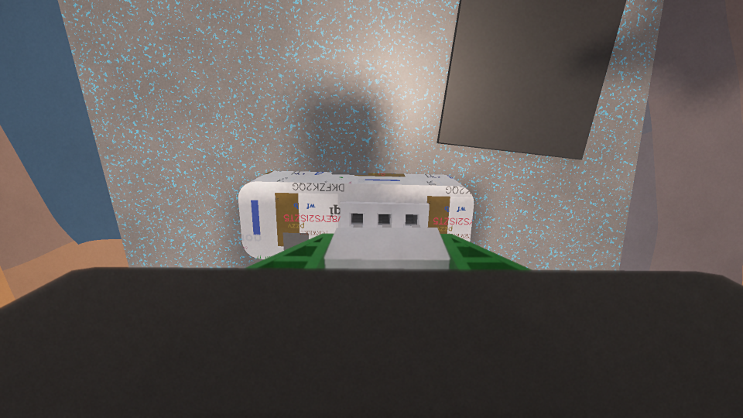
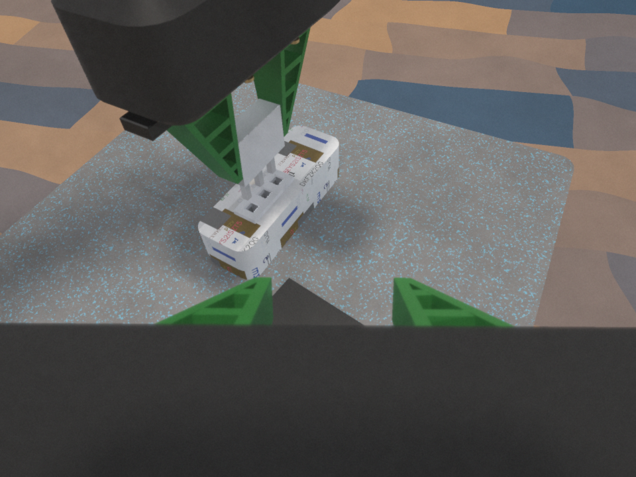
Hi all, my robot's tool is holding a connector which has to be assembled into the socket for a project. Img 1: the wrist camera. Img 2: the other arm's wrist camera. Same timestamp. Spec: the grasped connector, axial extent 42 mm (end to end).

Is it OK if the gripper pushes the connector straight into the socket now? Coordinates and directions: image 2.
No. Tilt the connector's rear end 2 deg closer to the camera, pivoting on its leading end. Shift the connector 2 mm right. Then push it straight in.
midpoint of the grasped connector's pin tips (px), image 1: (386, 228)
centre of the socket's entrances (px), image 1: (384, 220)
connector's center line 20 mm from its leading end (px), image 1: (386, 248)
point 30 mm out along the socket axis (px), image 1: (387, 246)
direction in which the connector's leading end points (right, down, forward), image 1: [0.03, -0.29, 0.96]
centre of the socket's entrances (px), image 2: (264, 193)
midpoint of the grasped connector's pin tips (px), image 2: (259, 184)
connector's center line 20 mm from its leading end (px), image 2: (254, 156)
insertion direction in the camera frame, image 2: [0.04, 0.61, 0.79]
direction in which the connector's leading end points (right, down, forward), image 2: [0.04, 0.64, 0.77]
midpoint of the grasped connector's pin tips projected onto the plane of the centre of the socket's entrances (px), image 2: (261, 193)
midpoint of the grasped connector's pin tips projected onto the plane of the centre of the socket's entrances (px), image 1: (386, 223)
